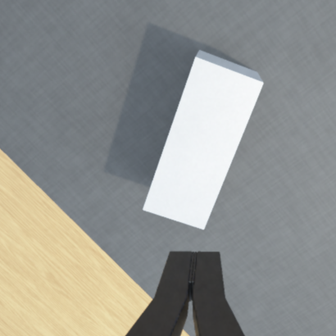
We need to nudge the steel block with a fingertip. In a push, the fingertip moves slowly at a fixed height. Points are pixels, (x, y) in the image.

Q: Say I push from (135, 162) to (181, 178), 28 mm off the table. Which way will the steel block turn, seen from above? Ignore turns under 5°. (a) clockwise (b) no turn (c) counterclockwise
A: c
